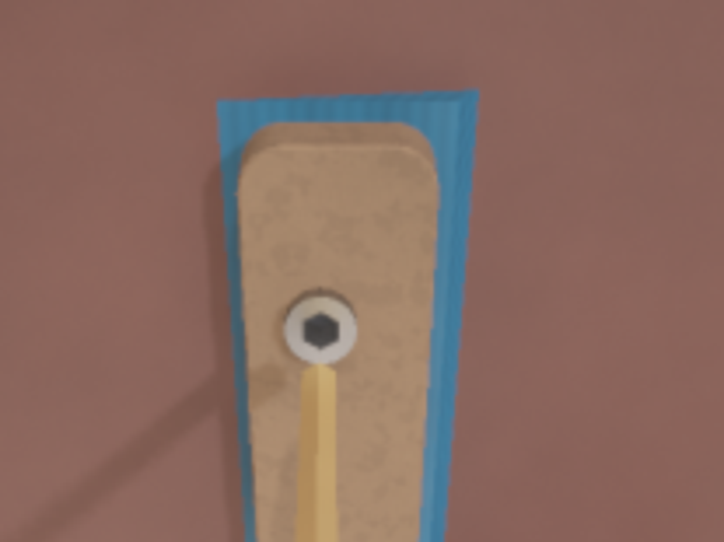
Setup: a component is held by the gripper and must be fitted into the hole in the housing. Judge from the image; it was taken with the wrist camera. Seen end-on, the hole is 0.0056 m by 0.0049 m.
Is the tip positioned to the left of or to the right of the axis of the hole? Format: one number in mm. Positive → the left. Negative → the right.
0.1
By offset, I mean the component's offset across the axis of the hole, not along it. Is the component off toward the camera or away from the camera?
away from the camera
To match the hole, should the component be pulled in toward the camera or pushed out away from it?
Pulled in
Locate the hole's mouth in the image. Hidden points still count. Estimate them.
(320, 331)
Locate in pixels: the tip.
(319, 379)
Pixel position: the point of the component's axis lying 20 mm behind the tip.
(317, 465)
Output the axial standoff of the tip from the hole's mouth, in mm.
7.2
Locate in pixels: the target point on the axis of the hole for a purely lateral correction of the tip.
(320, 358)
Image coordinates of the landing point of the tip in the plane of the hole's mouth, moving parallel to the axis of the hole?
(319, 351)
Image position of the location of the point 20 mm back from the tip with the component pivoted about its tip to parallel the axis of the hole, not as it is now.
(317, 465)
